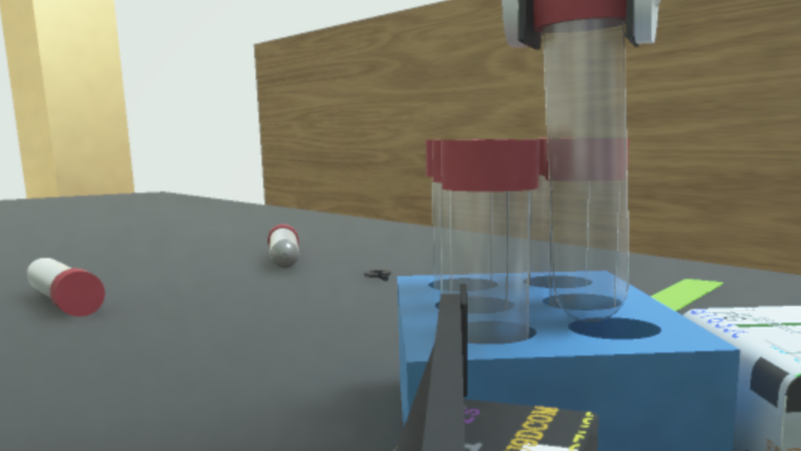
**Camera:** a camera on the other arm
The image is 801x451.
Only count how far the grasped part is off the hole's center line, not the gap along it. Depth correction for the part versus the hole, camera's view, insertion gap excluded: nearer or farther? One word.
nearer
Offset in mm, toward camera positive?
-5.0 mm
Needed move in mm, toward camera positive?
5.0 mm
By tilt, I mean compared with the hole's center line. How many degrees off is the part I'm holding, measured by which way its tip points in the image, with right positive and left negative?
3.4°
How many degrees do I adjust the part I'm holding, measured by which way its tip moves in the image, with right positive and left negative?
-3.4°
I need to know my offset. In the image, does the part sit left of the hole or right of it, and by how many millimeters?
Left of it, 5.7 mm
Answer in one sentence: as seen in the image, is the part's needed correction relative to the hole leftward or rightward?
Its needed correction is rightward.
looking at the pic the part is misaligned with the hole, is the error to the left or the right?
to the left
